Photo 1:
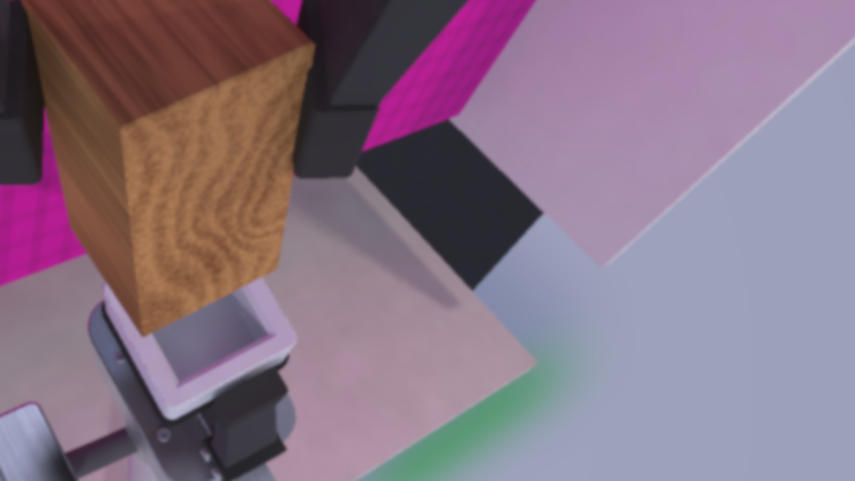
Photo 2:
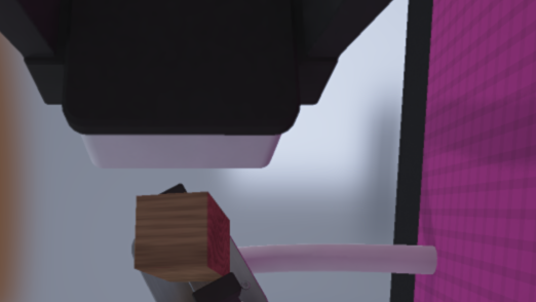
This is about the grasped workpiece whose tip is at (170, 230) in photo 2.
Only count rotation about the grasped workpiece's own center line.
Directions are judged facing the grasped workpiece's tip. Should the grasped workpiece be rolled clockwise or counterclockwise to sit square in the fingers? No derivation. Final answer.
counterclockwise
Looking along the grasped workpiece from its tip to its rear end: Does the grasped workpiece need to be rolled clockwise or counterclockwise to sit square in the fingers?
counterclockwise
